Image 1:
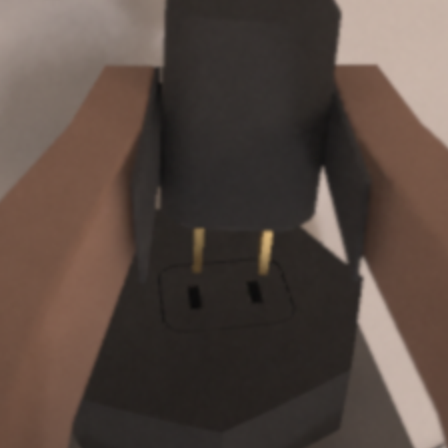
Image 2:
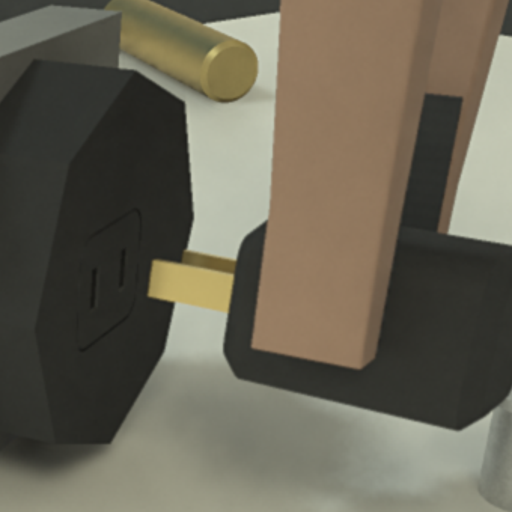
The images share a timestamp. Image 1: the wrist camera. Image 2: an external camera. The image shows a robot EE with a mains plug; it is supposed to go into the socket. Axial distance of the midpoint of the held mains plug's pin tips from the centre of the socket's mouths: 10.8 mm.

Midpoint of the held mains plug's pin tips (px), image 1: (229, 264)
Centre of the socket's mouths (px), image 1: (224, 293)
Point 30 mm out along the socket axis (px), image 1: (225, 175)
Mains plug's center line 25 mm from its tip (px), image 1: (238, 157)
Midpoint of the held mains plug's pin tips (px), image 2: (166, 272)
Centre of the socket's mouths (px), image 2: (109, 279)
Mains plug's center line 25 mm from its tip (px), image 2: (302, 299)
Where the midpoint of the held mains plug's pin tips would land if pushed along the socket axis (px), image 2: (109, 262)
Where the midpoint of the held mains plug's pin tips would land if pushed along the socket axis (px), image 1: (229, 303)
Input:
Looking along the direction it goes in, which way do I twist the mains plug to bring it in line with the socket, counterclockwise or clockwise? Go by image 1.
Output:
Twist it 8° counterclockwise.
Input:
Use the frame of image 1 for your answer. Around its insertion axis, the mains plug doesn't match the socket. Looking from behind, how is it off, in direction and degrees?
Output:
Clockwise by 8°
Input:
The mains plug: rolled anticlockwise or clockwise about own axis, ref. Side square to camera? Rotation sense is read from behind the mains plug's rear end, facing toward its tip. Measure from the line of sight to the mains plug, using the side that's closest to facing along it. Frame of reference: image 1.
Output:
Anticlockwise
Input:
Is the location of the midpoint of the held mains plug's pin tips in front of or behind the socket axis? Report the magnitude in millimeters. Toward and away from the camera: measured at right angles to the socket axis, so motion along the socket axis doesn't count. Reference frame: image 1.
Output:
3 mm in front
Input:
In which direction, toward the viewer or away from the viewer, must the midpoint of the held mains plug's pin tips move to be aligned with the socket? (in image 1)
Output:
Away
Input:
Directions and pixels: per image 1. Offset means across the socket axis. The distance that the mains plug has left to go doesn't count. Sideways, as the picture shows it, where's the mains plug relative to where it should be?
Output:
Too far right
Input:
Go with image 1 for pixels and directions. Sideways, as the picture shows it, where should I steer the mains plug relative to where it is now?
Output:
Further left
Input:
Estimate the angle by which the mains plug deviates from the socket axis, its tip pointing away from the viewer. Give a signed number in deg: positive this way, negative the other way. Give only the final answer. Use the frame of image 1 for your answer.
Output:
-1
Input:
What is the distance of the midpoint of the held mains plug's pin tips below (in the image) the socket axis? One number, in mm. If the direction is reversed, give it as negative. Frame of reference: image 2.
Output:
-3
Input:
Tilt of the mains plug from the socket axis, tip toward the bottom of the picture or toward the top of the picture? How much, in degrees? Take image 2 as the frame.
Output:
1 deg up
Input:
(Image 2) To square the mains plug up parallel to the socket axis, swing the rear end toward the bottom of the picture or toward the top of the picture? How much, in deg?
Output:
1 deg up
